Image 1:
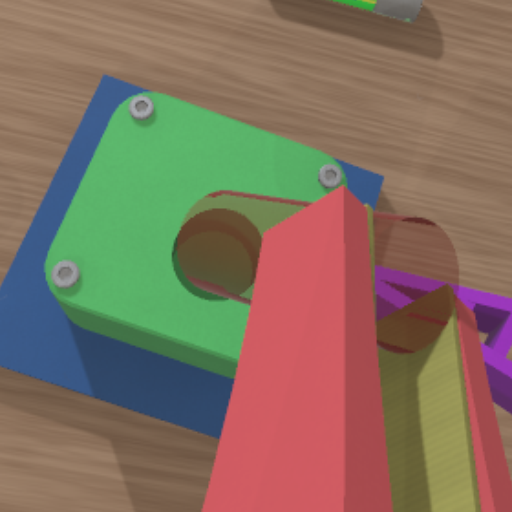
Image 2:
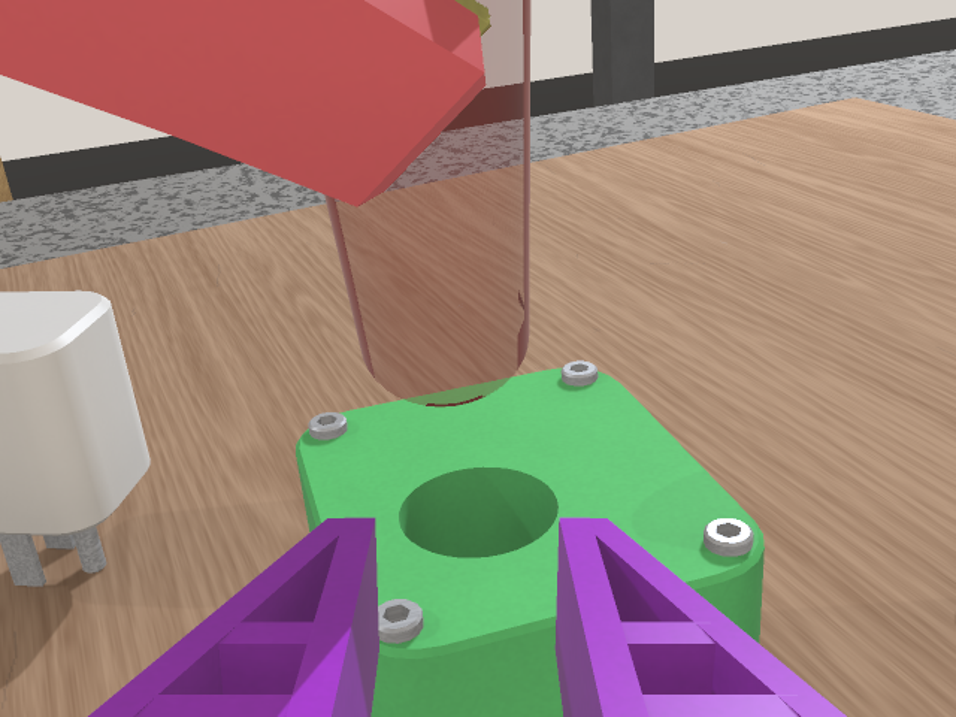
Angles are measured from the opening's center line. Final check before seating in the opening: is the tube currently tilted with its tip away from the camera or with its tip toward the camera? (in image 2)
It is tilted with its tip 31° away from the camera.

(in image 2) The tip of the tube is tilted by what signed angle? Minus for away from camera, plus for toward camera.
-31°

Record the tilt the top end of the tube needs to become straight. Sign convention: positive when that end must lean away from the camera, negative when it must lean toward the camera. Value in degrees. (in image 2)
31°

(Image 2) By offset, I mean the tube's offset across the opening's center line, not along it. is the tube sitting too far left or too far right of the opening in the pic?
too far left

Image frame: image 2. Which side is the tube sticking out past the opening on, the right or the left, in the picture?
left
